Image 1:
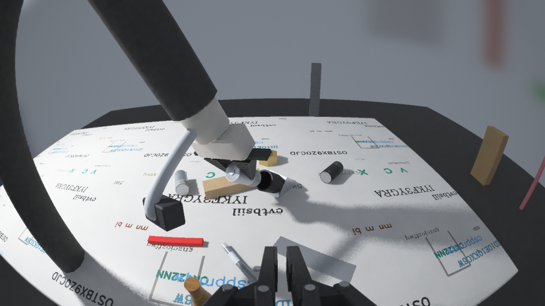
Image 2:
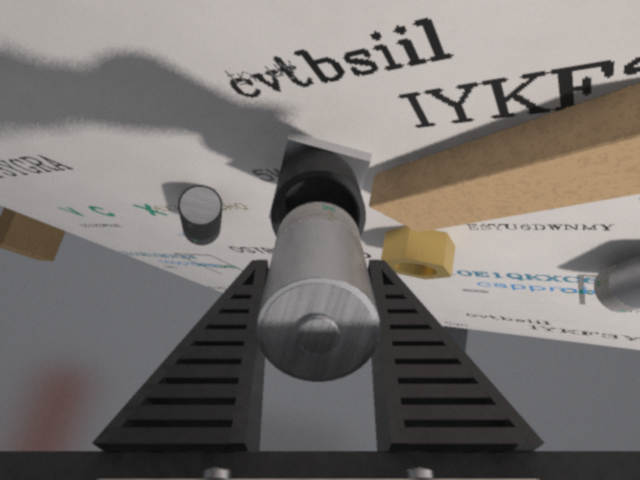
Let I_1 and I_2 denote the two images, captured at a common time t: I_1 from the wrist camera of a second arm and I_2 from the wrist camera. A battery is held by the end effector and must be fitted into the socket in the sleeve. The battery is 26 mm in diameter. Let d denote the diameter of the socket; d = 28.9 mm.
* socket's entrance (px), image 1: [263, 180]
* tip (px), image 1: [254, 178]
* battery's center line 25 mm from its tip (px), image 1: [243, 175]
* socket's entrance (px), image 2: [318, 217]
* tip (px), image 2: [318, 241]
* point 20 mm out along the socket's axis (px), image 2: [318, 237]
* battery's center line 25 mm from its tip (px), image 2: [318, 278]
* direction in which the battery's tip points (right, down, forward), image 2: [0.00, -0.38, 0.92]
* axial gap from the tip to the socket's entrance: 2.48 cm
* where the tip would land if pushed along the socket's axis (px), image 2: [318, 215]
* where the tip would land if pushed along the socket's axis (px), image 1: [263, 180]
